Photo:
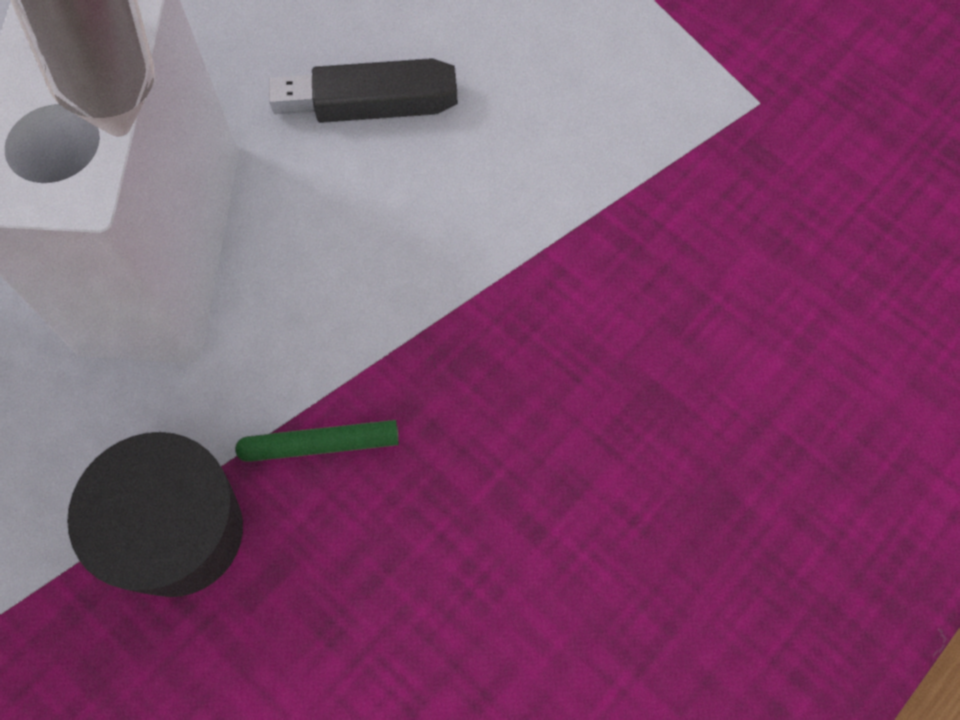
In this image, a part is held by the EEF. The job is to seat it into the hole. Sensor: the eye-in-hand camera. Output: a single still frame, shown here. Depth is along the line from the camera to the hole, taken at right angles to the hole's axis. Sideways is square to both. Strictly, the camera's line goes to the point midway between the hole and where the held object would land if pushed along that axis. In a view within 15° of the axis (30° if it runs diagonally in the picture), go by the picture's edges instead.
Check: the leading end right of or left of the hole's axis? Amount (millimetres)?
Right, 12 mm
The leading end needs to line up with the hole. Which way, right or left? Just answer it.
Left
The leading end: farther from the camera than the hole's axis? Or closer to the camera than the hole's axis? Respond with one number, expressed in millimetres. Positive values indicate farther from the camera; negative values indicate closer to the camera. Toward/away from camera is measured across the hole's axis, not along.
-18
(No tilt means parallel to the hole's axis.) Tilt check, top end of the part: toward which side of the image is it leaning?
Right
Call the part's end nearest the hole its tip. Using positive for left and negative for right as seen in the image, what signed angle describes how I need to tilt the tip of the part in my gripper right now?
-6°
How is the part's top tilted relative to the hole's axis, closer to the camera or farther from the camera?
Closer
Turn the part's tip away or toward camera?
toward
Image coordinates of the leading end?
(118, 126)
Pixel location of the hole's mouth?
(52, 142)
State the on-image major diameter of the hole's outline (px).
98 px
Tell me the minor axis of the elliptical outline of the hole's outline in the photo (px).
76 px
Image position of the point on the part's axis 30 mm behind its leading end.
(80, 14)
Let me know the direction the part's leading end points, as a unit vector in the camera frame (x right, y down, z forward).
[-0.15, 0.35, 0.93]
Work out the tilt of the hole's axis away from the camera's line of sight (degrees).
41 deg
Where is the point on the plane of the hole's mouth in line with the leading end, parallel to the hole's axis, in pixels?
(147, 177)
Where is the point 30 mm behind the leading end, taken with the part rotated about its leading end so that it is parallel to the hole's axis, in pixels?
(51, 8)
